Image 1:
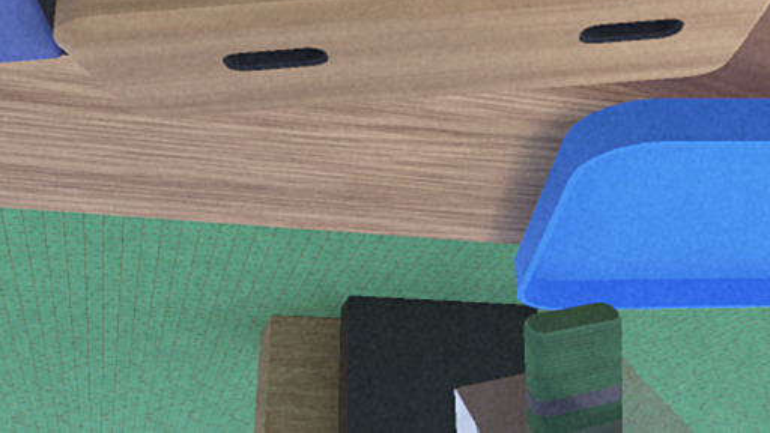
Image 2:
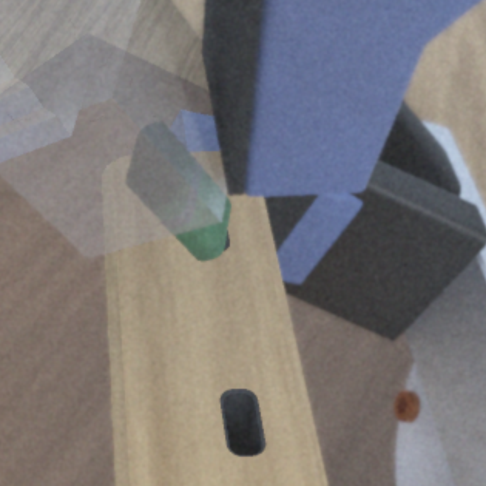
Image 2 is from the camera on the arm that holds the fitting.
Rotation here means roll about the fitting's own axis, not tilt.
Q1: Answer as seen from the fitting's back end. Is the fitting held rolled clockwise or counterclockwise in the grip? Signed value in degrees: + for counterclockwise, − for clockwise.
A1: -17
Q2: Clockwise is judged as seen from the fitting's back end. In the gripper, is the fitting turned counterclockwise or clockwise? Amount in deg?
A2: clockwise, 17 degrees
